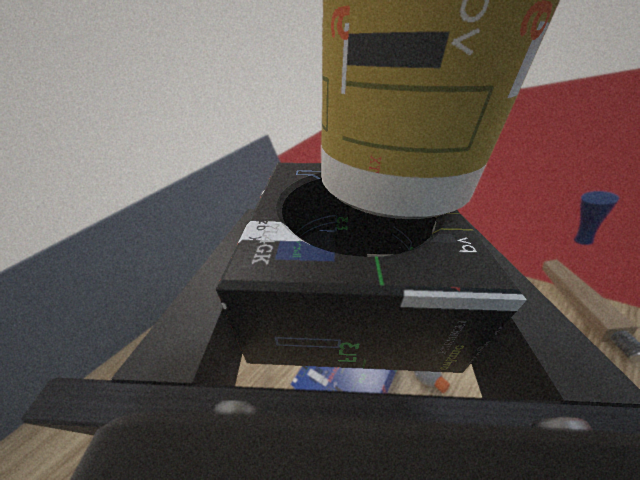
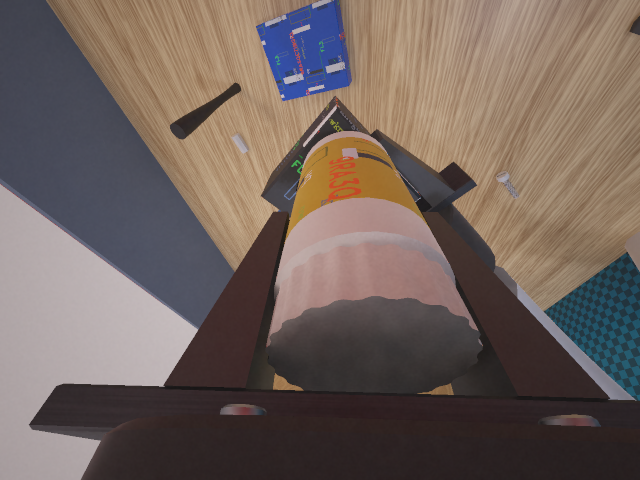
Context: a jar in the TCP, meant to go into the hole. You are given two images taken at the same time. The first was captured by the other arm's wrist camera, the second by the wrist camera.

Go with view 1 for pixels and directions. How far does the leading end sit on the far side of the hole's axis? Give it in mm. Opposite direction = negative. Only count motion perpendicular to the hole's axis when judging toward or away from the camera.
8.7

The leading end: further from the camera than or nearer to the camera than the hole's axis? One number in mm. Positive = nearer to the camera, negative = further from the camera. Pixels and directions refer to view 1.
-8.7
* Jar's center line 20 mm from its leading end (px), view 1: (407, 108)
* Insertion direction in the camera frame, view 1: [0.00, 0.78, 0.63]
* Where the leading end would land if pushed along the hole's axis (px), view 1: (389, 192)
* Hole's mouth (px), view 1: (357, 202)
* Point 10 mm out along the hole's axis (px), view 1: (361, 168)
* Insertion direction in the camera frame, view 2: [0.03, -0.62, 0.78]
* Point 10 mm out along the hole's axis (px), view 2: (340, 206)
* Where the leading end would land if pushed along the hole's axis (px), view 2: (345, 174)
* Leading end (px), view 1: (391, 183)
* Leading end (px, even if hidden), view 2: (345, 176)
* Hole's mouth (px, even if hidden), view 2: (339, 196)

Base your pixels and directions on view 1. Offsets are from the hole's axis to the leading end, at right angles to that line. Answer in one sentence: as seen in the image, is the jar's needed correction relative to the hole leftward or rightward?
Its needed correction is leftward.
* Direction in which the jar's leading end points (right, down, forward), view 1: [0.00, 0.78, 0.63]
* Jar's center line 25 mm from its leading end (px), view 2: (349, 202)
